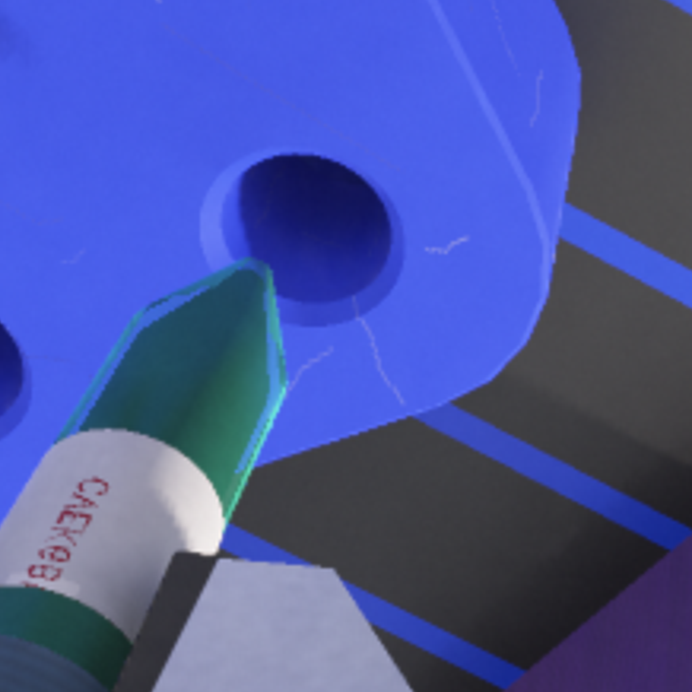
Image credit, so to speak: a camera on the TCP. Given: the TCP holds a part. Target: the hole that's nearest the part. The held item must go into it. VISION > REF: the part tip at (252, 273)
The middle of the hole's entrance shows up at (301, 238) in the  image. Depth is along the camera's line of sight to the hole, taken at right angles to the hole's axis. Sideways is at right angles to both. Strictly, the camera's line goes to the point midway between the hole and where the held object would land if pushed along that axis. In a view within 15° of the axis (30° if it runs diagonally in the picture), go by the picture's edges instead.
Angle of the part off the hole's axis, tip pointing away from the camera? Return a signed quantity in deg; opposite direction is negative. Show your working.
If it were straight, the part would be seen about 37° from end-on
It's seen about 40° from end-on
Its back end leans 40 - 37 = 3° farther from the camera, so its tip points closer to the camera
Final answer: -3
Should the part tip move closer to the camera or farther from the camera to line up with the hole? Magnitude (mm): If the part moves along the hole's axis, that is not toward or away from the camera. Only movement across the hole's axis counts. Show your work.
Tip at (252, 273), hole at (301, 238)
Gap along the axis ≈ 9.0 mm
Pushed straight in, it lands at (294, 189)
Its miss has a component of 41.5 px closer to the camera
Scale that way ≈ 13.98 px/mm
Offset = 41.5 / 13.98 = 3.0 mm
Final answer: 3.0 mm farther
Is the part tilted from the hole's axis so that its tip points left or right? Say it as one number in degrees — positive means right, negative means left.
1
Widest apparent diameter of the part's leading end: 39 px
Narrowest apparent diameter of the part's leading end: 31 px
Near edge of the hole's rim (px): (334, 170)
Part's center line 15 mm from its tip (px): (149, 467)
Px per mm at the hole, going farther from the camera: 13.8
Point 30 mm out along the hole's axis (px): (130, 613)
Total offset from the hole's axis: 3.4 mm
